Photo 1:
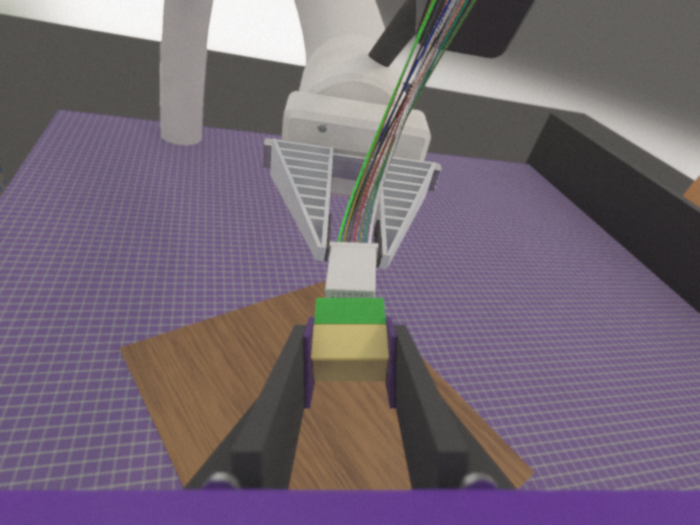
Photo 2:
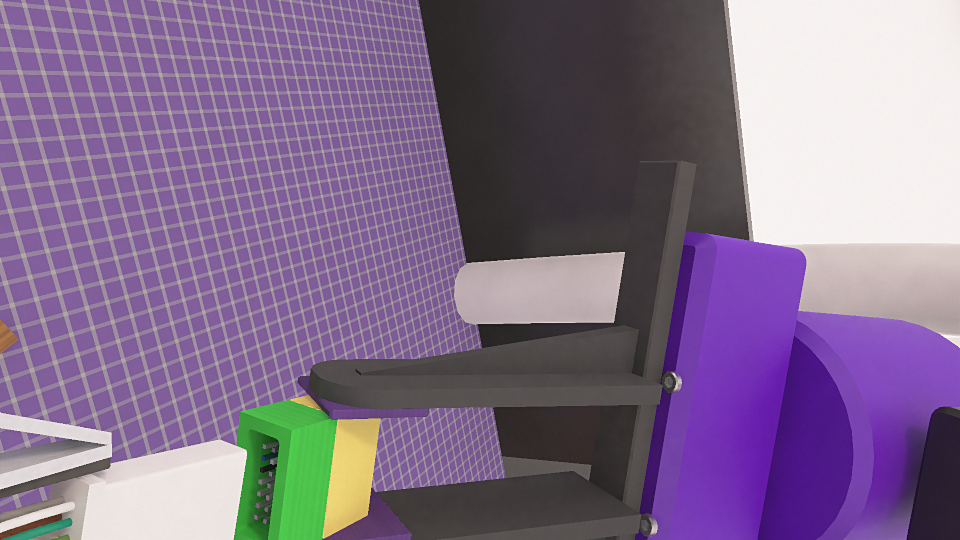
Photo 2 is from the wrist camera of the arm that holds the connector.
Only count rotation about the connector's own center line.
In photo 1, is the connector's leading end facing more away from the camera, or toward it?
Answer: toward

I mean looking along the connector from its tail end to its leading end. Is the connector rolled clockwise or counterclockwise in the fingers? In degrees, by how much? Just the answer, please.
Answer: 9° clockwise

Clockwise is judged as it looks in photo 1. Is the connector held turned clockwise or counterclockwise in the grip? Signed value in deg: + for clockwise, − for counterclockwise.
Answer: -9

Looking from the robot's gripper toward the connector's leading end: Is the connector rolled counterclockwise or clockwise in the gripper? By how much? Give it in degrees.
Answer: 9° clockwise
